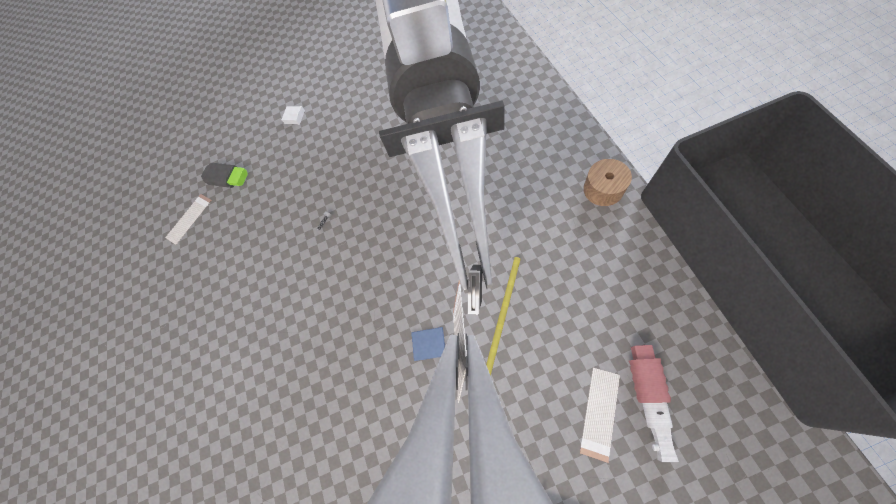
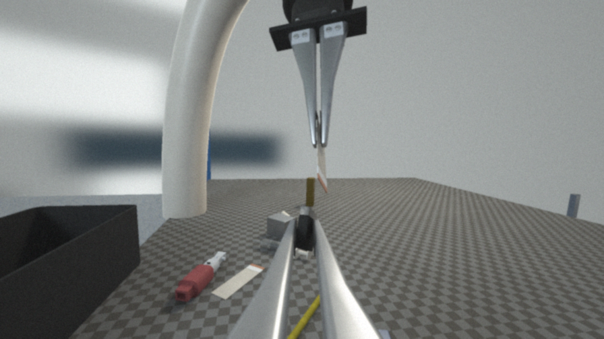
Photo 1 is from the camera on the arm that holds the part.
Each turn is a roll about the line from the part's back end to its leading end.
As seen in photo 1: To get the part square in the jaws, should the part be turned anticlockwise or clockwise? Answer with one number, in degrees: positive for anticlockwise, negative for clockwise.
+9
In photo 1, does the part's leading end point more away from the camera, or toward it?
Away
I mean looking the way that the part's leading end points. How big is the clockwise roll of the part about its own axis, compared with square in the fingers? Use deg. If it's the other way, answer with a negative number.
+9
